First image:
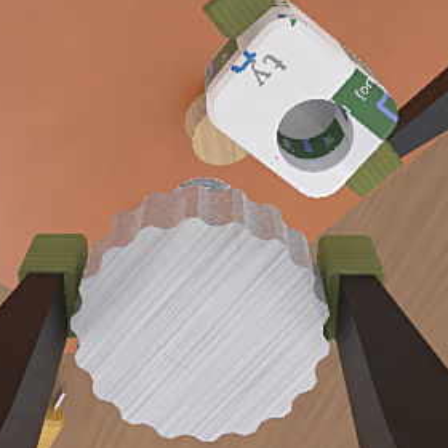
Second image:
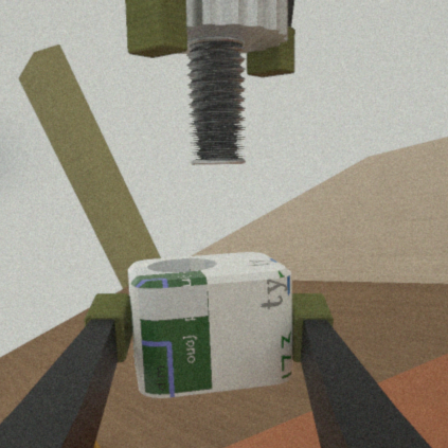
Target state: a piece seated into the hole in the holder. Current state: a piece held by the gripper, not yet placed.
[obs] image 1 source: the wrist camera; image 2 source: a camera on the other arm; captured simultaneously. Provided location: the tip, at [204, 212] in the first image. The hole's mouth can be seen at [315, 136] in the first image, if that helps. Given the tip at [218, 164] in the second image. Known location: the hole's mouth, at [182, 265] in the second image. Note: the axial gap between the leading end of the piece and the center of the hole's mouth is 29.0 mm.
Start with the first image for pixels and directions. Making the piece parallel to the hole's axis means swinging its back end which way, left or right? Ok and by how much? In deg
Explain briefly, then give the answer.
Tip at [204, 212]
50 mm back along its center line: [200, 319]
If it were straight, that would be at [208, 319]
The difference has a component of 7.5 px left
At about 5.21 px/mm, that's 7.5 / 5.21 = 1.4 mm
Its back end leans asin(1.4 / 50) = 2° that way, so its tip points right
Final answer: 2° right

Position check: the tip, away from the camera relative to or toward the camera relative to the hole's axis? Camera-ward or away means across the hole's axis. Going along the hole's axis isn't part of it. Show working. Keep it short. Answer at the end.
The first image: tip at [204, 212], hole at [315, 136]
The second image: tip at [218, 164], hole at [182, 265]
Let g be the gap along the axis, d the offset away from the first image's camera, and s the offset to the right in the first image
s ≈ -32.2 mm
In the first image it looks 6.6 mm out along the axis: 0.35 g + 0.92 d + 0.18 s = 6.6
In the second image it looks 34.1 mm out along the axis: 0.98 g + 0.1 d - 0.17 s = 34.1
Solving: g = 29.0 mm, d = 2.5 mm
Final answer: Away

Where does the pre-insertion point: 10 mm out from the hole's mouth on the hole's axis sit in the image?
[320, 148]

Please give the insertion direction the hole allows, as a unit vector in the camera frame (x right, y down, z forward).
[-0.02, -0.39, 0.92]

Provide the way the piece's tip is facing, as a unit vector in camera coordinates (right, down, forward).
[0.01, -0.39, 0.92]

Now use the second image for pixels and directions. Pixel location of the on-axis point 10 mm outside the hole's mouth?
[180, 232]

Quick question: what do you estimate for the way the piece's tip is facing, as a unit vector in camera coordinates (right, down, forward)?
[0.02, 0.98, 0.18]

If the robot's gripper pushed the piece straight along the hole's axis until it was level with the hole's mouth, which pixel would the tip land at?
[221, 247]

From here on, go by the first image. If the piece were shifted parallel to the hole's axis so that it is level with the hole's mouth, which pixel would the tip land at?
[202, 170]

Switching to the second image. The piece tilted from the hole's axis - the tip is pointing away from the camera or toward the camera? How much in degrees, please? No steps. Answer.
1° toward
